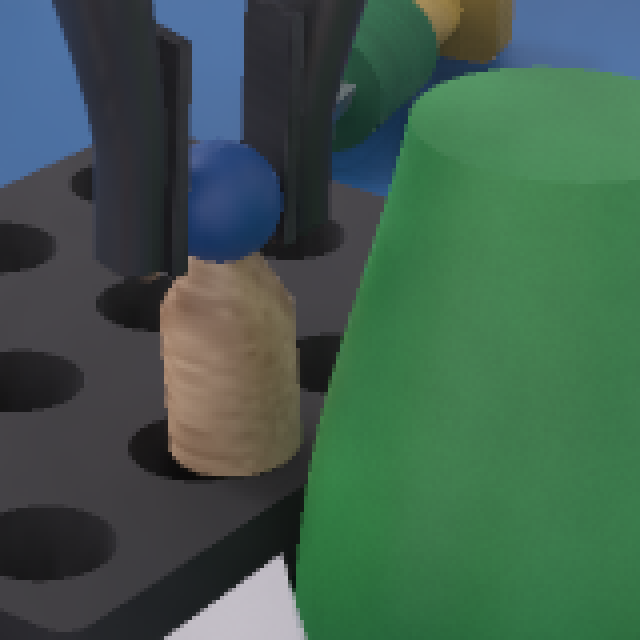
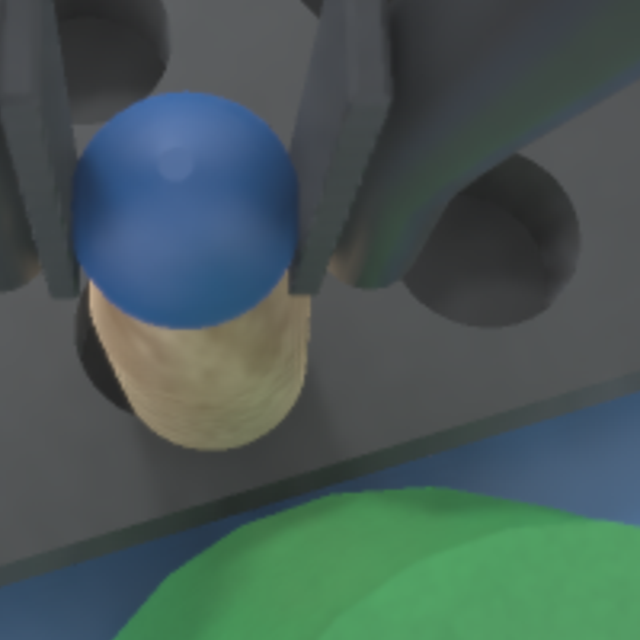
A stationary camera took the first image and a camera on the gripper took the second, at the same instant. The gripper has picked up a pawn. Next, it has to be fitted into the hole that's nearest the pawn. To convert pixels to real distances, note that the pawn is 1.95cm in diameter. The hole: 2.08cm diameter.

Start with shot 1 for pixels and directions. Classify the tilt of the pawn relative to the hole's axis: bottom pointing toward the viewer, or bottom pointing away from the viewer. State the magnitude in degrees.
3° away
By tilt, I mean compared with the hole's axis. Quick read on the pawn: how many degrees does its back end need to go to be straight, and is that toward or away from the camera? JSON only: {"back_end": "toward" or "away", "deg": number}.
{"back_end": "away", "deg": 3}
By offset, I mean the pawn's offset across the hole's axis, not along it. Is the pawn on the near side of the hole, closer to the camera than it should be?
Yes
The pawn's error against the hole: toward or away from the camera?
Toward
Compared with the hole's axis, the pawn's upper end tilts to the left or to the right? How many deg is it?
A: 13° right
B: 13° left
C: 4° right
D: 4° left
D
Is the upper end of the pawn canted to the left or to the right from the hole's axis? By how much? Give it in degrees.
4° left
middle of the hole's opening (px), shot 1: (198, 447)
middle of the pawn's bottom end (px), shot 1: (236, 444)
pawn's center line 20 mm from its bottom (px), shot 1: (228, 326)
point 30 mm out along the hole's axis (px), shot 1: (199, 264)
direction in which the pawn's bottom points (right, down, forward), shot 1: [0.02, 0.86, 0.50]
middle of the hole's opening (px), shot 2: (172, 327)
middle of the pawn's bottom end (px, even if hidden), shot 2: (212, 360)
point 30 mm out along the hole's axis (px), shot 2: (174, 218)
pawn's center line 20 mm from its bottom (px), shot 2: (201, 299)
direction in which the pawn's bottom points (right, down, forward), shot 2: [0.09, 0.20, 0.98]
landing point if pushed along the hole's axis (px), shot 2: (212, 362)
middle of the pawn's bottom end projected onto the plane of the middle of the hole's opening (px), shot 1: (236, 449)
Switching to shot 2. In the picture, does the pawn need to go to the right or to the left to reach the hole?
It needs to go to the left.
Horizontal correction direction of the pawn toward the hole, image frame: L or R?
L
